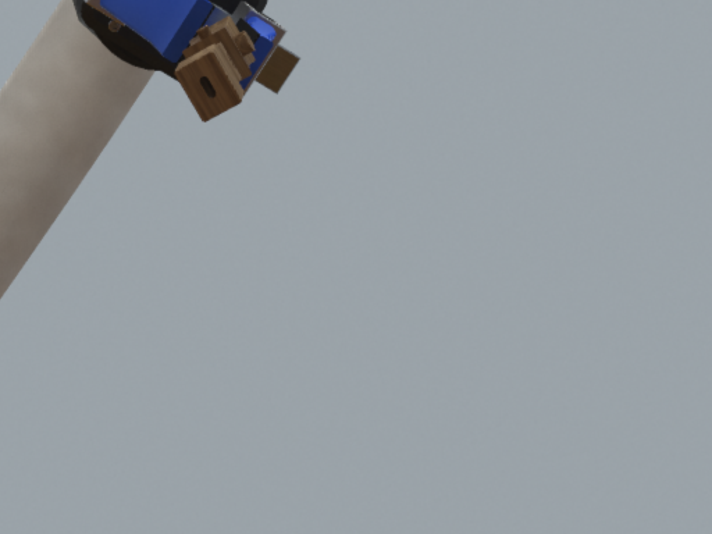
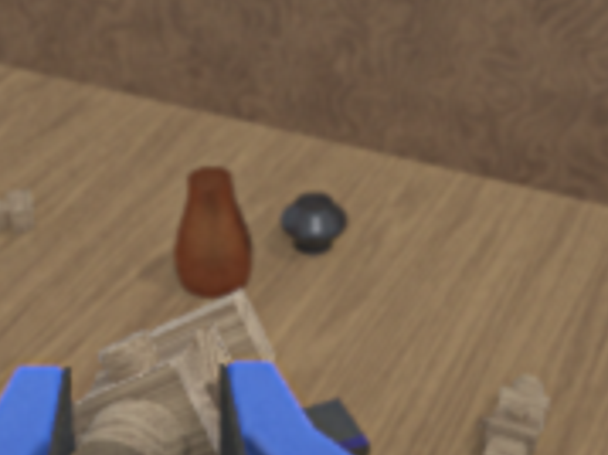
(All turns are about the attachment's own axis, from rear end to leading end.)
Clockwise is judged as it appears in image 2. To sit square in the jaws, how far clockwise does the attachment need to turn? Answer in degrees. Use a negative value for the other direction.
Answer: 25
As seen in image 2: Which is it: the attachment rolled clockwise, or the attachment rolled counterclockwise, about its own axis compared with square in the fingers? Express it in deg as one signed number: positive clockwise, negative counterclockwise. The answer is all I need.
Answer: -25
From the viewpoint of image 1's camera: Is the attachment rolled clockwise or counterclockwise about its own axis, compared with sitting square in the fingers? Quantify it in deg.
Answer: Clockwise, 25°
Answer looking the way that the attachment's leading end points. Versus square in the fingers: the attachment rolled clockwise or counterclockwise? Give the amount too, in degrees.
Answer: Counterclockwise, 25°
